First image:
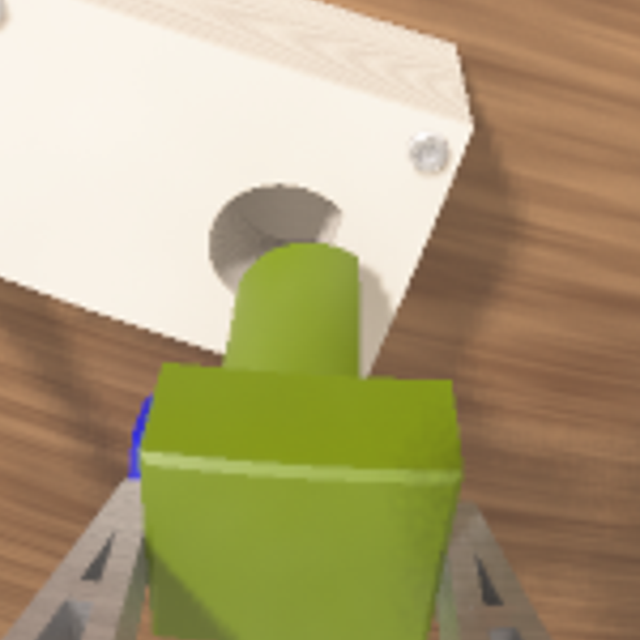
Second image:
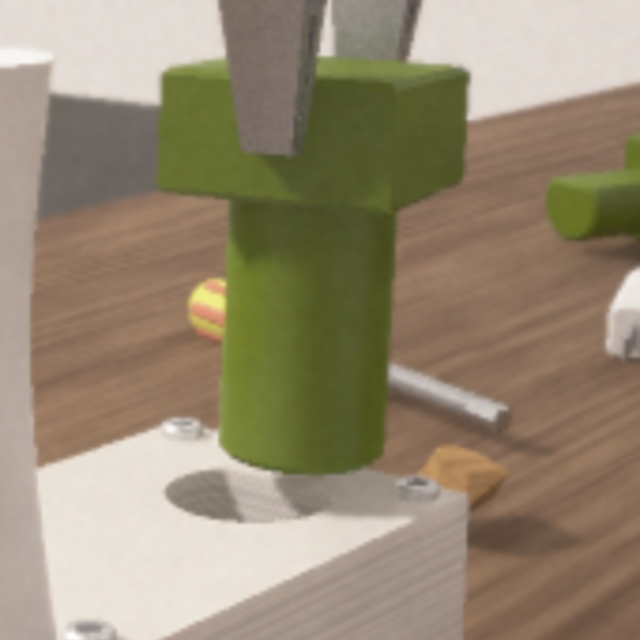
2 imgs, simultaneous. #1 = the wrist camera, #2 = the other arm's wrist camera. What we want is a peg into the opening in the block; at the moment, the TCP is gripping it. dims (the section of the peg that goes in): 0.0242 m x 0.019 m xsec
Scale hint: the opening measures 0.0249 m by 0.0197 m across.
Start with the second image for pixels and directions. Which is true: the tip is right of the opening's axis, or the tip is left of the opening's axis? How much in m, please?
0.0074 m right
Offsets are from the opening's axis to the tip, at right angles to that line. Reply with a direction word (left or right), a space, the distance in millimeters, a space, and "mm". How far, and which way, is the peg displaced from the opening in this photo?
right 7.4 mm
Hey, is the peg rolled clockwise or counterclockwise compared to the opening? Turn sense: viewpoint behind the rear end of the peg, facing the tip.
Counterclockwise
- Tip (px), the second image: [300, 453]
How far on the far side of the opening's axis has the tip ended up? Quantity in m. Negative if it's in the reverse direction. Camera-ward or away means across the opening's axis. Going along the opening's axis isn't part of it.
0.0028
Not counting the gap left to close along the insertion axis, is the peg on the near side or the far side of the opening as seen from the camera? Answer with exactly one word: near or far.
far
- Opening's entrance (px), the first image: [283, 251]
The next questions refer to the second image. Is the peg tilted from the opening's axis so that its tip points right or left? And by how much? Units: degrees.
1 deg left
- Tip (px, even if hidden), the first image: [311, 302]
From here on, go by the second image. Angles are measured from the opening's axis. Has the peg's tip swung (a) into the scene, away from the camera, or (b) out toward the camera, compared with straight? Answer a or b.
b
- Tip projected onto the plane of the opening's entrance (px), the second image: [299, 489]
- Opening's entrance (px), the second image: [248, 494]
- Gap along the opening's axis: 0.0055 m
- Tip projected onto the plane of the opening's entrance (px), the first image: [313, 283]
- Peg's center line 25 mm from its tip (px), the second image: [308, 287]
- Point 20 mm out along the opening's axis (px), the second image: [251, 362]
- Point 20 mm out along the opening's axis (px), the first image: [269, 319]
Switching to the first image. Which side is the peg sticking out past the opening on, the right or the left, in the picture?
right
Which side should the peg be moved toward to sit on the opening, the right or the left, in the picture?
left
